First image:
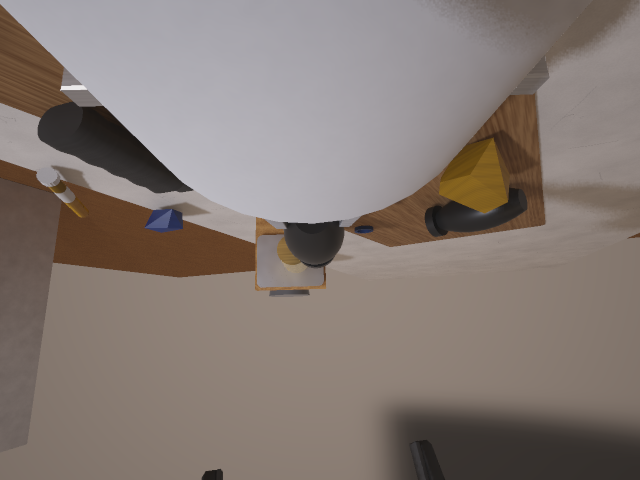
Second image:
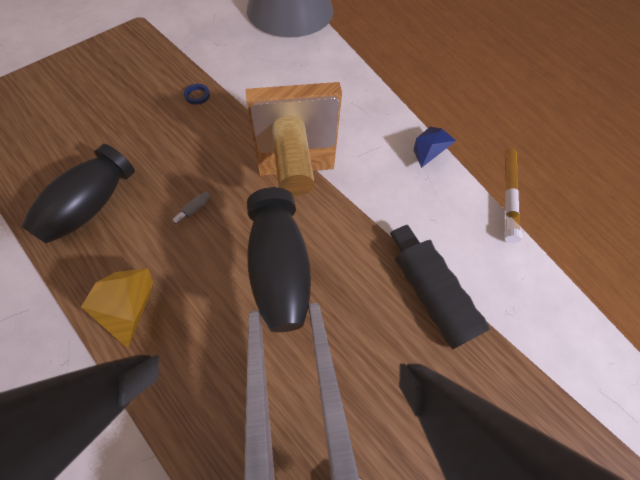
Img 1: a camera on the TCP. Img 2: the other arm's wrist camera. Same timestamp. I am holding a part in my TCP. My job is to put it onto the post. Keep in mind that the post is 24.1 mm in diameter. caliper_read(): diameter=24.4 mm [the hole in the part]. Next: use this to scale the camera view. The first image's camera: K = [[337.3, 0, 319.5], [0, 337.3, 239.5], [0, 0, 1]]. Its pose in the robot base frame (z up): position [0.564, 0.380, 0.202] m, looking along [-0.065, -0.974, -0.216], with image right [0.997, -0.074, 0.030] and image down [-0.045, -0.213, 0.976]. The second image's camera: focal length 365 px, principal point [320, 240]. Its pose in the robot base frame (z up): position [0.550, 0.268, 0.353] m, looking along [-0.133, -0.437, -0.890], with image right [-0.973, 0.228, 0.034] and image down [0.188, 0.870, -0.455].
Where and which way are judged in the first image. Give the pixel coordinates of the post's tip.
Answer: [292, 249]

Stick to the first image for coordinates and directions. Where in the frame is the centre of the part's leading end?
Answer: [316, 247]

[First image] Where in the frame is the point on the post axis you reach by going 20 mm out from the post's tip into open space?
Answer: [290, 244]

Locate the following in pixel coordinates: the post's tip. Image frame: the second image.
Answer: [296, 186]

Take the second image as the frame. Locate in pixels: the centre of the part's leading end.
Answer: [270, 201]

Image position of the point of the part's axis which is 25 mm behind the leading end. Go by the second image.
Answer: [275, 234]

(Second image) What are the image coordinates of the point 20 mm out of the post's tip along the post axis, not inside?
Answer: [300, 211]

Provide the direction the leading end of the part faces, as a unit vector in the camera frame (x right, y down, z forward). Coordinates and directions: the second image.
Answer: [-0.17, -0.88, 0.45]

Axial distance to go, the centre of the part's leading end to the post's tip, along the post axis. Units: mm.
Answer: 10.5 mm

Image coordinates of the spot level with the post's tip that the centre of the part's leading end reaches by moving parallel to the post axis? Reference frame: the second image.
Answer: [269, 187]

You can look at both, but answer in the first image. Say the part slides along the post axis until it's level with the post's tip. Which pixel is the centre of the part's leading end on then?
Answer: [316, 250]
